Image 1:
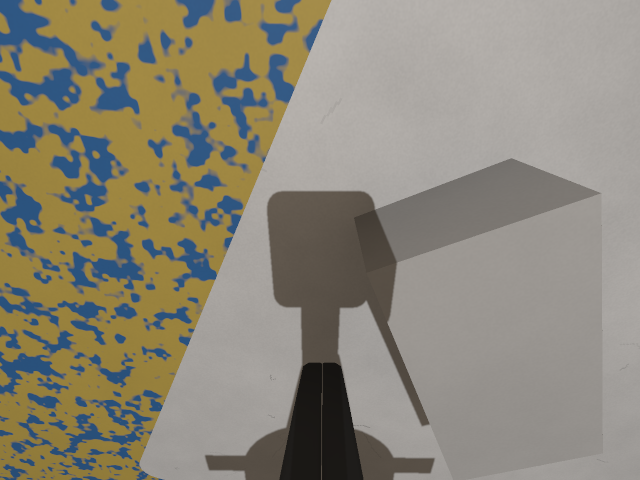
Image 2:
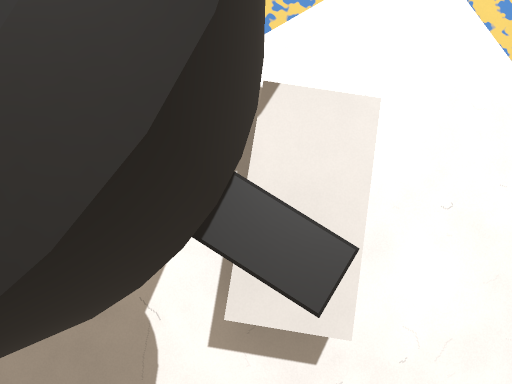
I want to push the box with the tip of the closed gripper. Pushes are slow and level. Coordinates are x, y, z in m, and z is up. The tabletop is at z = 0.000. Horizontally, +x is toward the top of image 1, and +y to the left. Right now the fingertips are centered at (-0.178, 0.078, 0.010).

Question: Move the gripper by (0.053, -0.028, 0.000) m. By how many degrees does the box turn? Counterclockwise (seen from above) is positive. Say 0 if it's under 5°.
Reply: -23

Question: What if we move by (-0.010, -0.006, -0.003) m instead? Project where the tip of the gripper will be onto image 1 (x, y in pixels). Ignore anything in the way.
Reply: (336, 379)

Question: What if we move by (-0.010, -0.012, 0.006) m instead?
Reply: (353, 399)
